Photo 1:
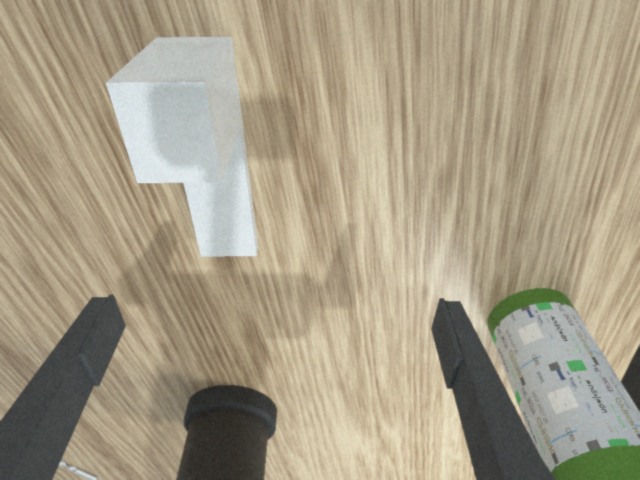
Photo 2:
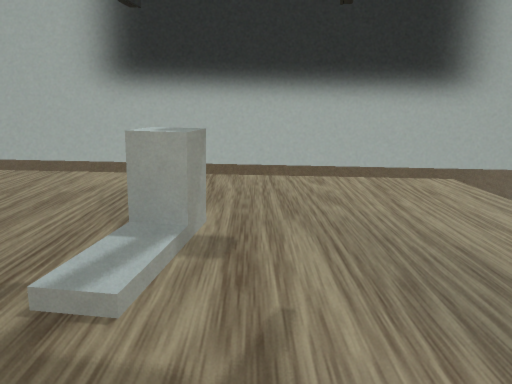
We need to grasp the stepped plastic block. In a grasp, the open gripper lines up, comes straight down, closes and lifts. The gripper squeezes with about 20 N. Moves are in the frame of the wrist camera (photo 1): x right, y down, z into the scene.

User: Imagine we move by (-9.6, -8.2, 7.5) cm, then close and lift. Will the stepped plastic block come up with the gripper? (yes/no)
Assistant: no

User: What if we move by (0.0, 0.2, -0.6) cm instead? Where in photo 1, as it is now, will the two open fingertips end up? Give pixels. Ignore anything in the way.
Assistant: (112, 317) and (439, 321)
